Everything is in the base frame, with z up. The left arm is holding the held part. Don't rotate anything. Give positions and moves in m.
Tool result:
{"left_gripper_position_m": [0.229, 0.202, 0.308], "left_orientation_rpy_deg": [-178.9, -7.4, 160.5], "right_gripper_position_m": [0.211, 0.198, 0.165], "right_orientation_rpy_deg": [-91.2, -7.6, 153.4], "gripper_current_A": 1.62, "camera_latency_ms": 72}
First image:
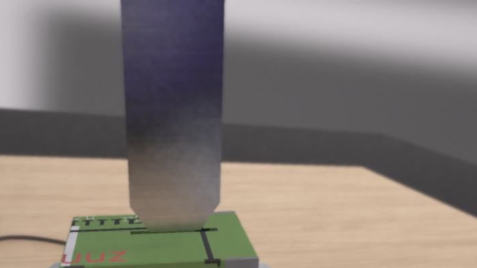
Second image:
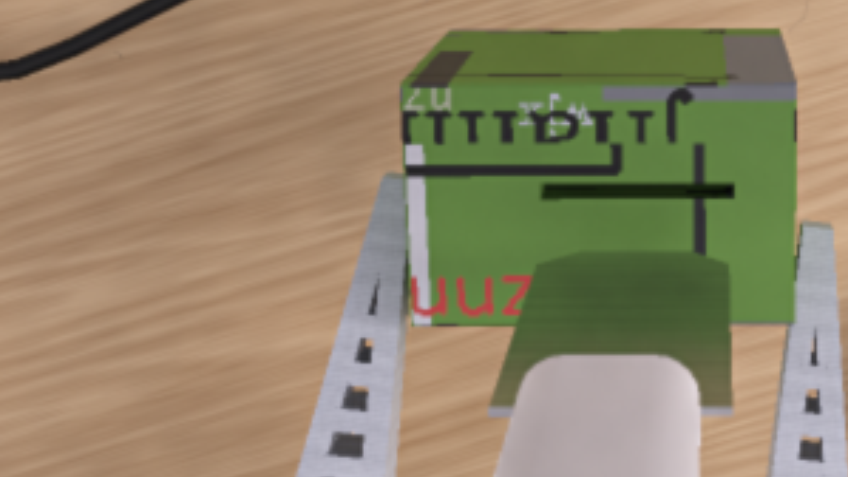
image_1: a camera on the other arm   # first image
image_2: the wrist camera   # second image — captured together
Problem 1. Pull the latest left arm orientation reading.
[-178.9, -7.4, 160.5]
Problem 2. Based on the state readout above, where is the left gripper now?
[0.229, 0.202, 0.308]
